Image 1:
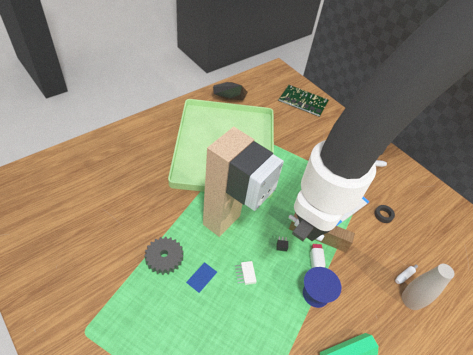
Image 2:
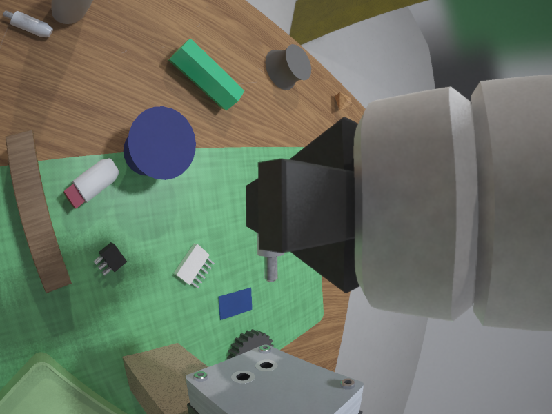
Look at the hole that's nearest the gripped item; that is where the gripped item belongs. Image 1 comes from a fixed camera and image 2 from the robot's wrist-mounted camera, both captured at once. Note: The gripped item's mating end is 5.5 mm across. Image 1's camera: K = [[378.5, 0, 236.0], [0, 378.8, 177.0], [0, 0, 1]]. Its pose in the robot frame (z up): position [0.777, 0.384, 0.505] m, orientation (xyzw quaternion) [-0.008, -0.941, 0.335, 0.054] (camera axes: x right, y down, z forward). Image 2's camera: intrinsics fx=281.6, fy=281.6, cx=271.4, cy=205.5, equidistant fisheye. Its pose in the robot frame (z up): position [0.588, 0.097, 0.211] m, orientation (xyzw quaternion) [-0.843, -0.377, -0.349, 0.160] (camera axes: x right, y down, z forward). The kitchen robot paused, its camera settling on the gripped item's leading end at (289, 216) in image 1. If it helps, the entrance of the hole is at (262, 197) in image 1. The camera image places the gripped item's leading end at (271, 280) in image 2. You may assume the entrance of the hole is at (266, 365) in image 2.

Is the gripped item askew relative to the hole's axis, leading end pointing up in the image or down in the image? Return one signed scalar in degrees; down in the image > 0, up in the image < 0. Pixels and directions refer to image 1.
0

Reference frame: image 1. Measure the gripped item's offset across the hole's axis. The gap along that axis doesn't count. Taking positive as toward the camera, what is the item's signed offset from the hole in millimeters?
+2.4 mm

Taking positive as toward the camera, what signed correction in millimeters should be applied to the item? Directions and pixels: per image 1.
-2.4 mm
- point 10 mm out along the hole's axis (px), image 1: (269, 201)
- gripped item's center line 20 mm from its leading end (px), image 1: (303, 225)
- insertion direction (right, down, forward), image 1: [-0.78, -0.53, 0.33]
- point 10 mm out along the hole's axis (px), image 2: (266, 346)
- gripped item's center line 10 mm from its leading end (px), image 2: (270, 256)
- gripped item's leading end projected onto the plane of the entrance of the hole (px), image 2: (272, 364)
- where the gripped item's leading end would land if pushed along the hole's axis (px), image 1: (262, 197)
